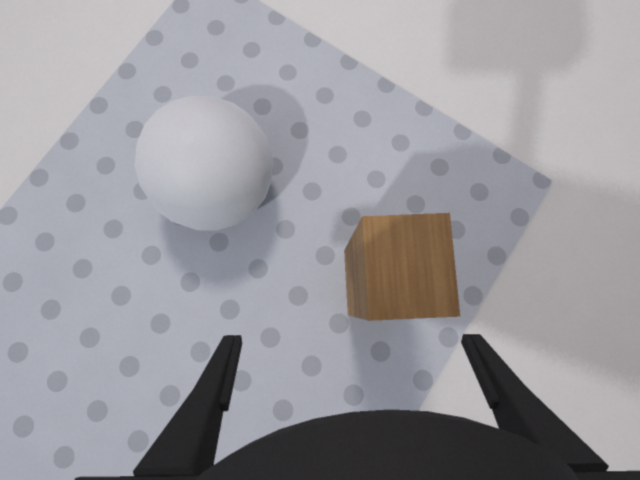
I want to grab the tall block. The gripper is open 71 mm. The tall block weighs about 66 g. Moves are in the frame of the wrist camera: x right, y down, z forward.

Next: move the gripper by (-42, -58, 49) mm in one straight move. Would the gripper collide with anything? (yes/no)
yes
